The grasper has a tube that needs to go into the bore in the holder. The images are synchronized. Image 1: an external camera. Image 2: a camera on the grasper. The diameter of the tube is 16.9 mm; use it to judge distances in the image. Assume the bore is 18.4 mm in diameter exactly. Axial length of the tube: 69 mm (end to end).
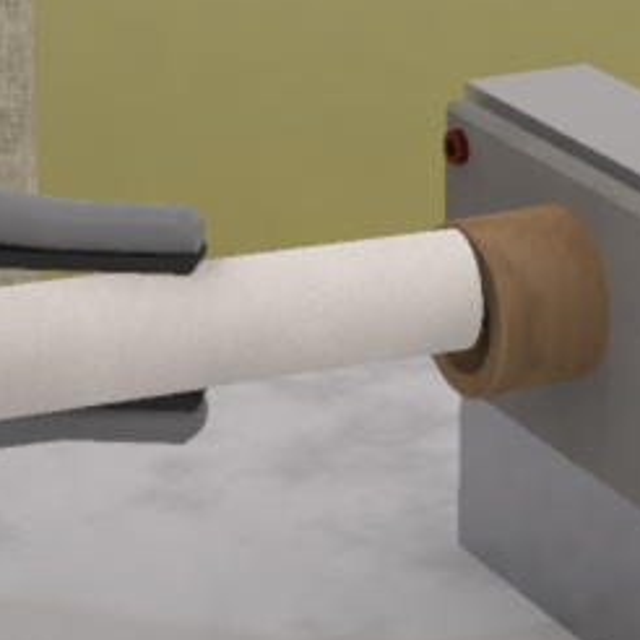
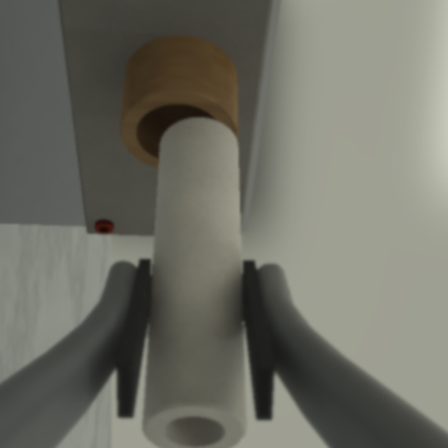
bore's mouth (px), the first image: (458, 311)
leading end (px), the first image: (459, 288)
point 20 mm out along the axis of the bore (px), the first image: (329, 336)
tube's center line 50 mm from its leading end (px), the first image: (101, 338)
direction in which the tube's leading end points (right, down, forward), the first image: [0.86, -0.09, 0.50]
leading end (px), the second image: (199, 148)
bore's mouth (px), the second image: (178, 134)
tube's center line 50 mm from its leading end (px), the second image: (196, 337)
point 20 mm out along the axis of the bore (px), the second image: (176, 208)
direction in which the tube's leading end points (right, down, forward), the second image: [0.01, -0.75, 0.67]
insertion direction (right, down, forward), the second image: [0.02, -0.82, 0.58]
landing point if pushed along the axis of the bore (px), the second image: (199, 143)
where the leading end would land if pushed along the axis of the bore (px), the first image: (468, 287)

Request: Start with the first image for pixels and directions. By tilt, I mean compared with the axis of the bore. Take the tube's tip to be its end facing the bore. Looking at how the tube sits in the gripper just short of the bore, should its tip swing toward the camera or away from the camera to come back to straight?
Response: Its tip should swing 6° away from the camera.

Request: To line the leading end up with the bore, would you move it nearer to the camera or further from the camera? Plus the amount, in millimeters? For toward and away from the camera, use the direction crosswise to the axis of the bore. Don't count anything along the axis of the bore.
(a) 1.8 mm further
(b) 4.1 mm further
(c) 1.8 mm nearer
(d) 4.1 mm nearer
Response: b

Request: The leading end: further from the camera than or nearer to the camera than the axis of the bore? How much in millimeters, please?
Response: nearer, 4.1 mm

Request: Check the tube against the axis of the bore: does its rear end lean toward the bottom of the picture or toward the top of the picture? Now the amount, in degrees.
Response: up, 3°

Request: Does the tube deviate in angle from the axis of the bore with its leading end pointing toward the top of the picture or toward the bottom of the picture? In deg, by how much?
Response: down, 3°

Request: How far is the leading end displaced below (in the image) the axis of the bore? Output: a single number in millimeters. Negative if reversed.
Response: -3.1

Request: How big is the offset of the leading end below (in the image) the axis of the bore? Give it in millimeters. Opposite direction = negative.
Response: -3.1
